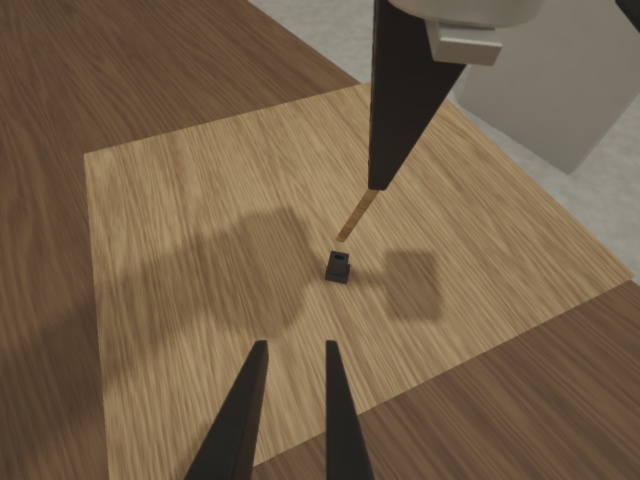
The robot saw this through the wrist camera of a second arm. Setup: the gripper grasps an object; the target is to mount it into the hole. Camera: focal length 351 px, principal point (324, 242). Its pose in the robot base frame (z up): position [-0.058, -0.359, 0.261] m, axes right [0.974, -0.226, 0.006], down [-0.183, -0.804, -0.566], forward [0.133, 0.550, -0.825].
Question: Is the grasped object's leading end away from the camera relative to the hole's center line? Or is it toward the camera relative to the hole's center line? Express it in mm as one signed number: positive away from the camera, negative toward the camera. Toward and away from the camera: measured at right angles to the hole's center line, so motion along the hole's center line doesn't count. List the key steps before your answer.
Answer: Tip at (339, 240), hole at (338, 257)
Gap along the axis ≈ 22.3 mm
Pushed straight in, it lands at (338, 257)
Its miss has a component of 0.2 px away from the camera
Scale that way ≈ 1.09 px/mm
Offset = 0.2 / 1.09 = 0.2 mm
So: 0.2

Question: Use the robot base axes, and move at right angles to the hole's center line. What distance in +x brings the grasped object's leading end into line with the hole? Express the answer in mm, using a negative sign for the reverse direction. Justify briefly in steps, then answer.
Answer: Move right ≈ 0.4 mm, along [0.95, -0.31, 0.00]
Move away from the camera ≈ -0.2 mm, along [0.31, 0.95, 0.00]
x: 0.4 × 0.95 + -0.2 × 0.31 = 0.3 mm
So: 0.3

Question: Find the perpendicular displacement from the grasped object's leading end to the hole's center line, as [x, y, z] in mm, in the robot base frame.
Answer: [0.3, -0.3, 0.0]

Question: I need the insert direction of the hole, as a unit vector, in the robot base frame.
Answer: [0.00, 0.00, -1.00]

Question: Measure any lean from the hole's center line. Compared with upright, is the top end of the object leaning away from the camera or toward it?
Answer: away

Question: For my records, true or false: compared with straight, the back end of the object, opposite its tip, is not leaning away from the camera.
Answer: False

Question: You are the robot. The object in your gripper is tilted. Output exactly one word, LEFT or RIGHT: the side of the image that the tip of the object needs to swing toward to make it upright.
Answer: RIGHT

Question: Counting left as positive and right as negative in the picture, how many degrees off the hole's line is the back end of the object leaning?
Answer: -20°

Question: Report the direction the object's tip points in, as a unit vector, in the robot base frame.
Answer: [-0.36, 0.01, -0.93]
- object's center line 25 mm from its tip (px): (354, 219)
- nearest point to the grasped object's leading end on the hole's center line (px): (340, 241)
